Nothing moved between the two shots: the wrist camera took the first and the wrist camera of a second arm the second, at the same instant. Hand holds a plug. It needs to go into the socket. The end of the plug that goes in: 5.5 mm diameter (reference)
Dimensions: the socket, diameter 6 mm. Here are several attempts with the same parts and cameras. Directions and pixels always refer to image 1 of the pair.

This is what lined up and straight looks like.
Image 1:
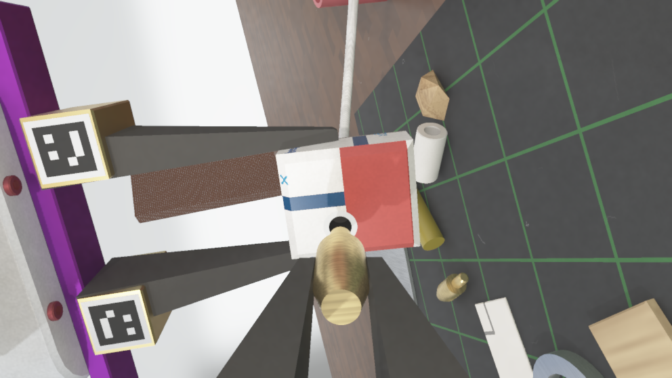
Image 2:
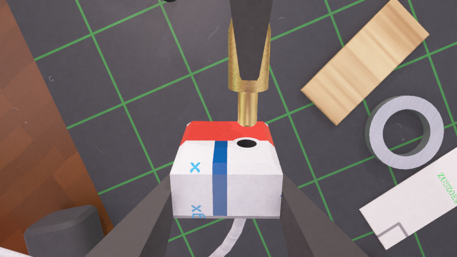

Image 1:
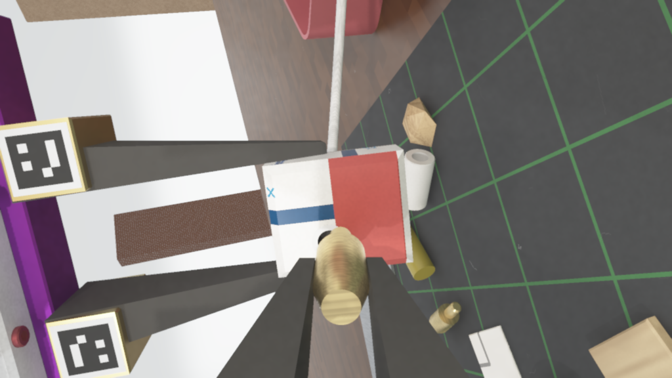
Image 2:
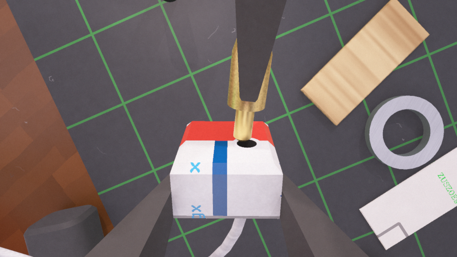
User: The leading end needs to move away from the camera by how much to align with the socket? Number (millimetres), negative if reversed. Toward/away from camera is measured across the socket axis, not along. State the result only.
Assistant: +1.4

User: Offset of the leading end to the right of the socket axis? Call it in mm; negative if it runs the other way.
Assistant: +2.8

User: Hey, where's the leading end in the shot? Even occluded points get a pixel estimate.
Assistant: (340, 235)

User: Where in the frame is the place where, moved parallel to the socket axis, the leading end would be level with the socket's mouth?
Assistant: (340, 235)

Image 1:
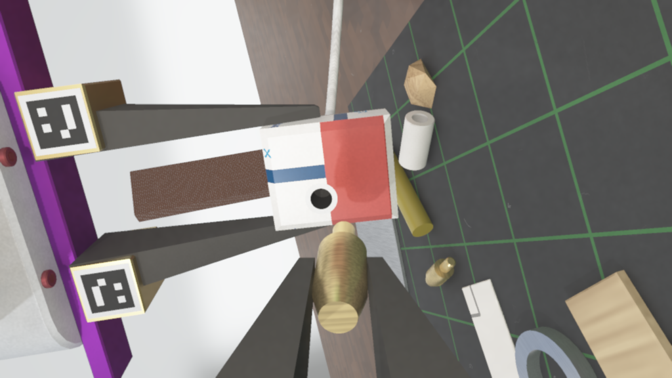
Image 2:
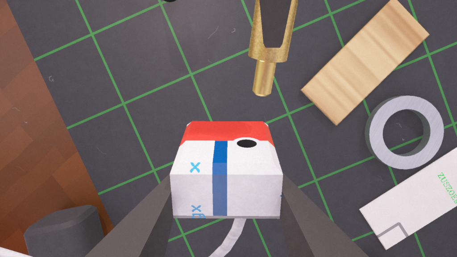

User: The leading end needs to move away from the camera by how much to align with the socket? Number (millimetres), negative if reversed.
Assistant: -3.4

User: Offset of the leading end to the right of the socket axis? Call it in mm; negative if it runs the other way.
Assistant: +6.2

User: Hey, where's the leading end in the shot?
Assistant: (344, 229)

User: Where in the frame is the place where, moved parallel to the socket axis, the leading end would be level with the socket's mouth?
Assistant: (343, 211)
